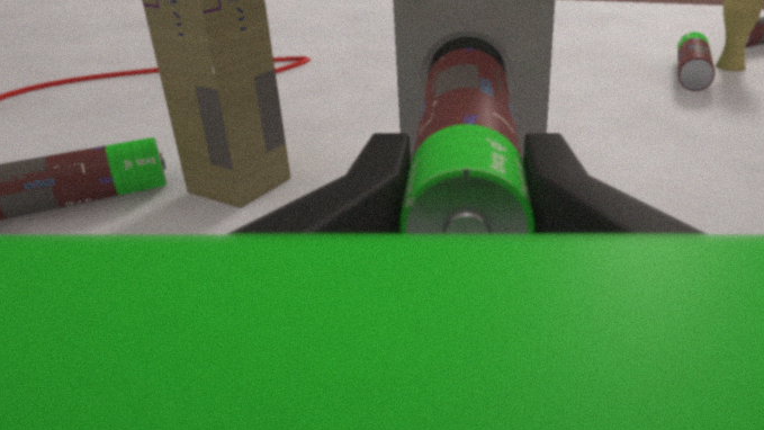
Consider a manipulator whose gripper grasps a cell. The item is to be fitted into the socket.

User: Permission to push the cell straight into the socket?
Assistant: Yes. It's lined up and straight, so push it straight in.
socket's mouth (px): (467, 77)
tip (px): (466, 88)
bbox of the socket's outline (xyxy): [428, 38, 506, 114]
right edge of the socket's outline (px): (506, 77)
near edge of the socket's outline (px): (467, 38)
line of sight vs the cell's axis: 18.3°
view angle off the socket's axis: 17.3°
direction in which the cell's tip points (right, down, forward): [0.00, -0.45, 0.89]
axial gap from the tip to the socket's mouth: 0.0088 m
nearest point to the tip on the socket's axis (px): (467, 88)
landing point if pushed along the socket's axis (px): (466, 77)
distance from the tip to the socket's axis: 0.0001 m
